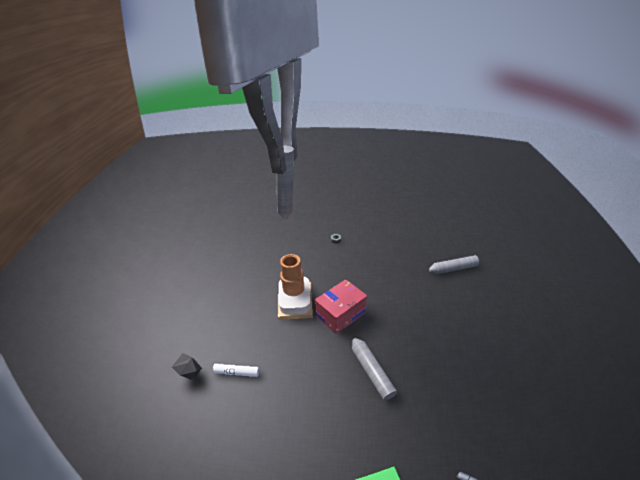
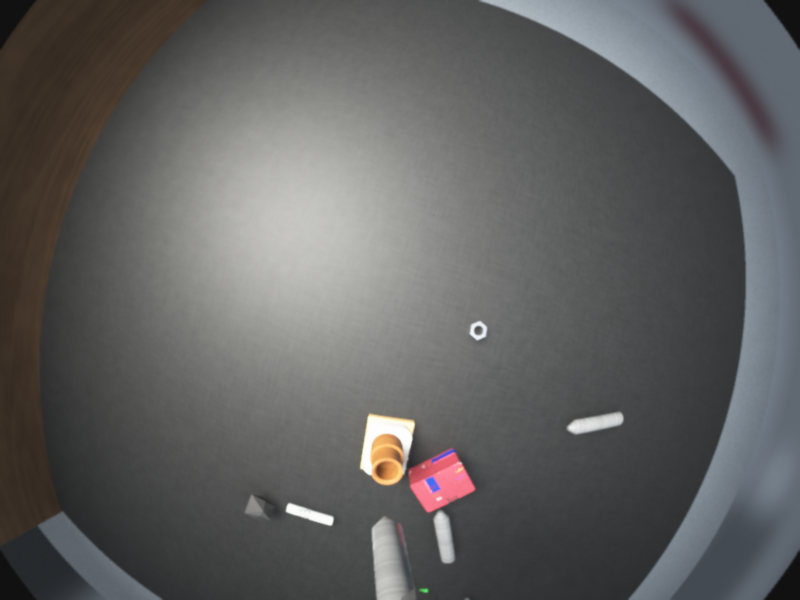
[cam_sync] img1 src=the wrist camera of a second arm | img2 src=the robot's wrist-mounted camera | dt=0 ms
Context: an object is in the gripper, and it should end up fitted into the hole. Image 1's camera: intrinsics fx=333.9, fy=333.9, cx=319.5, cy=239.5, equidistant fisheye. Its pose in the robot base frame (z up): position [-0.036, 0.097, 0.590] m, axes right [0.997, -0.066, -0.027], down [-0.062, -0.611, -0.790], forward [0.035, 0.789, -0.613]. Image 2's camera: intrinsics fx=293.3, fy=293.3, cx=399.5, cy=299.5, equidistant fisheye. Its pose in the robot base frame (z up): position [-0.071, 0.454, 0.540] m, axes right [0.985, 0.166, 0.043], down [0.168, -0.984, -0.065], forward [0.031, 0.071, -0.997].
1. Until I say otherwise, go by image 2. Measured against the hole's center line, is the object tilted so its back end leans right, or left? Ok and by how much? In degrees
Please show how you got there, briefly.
Tip at (386, 519)
30 mm back along its center line: (391, 562)
If it were straight, that would be at (386, 560)
The difference has a component of 5.4 px right
At about 2.46 px/mm, that's 5.4 / 2.46 = 2.2 mm
Its back end leans asin(2.2 / 30) = 4° that way, so its tip points left
Answer: right, 4°

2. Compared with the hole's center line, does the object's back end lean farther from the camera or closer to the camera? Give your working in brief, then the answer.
If it were straight, the object would be seen about 39° from end-on
It's seen about 42° from end-on
Its back end leans 42 - 39 = 3° farther from the camera, so its tip points closer to the camera
Answer: farther

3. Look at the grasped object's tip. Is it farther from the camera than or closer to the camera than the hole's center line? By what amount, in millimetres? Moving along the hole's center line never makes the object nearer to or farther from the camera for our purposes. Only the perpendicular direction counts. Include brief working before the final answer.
Image 2: tip at (386, 519), hole at (387, 472)
Image 1: tip at (284, 218), hole at (290, 260)
Let g be the gap along the axis, d the offset away from image 2's camera, and s the offset to the right in image 2
s ≈ -0.7 mm
In image 2 it looks 25.5 mm out along the axis: 0.5 g + 0.87 d = 25.5
In image 1 it looks 39.8 mm out along the axis: 0.76 g - 0.65 d + 0.05 s = 39.8
Solving: g = 51.9 mm, d = -0.5 mm
Answer: closer, 0.5 mm
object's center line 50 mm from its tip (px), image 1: (284, 170)
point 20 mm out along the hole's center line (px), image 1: (288, 245)
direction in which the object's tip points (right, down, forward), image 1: [-0.06, 0.76, 0.64]
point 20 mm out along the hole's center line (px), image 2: (387, 487)
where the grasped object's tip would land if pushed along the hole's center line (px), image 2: (385, 471)
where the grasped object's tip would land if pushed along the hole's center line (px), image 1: (289, 260)
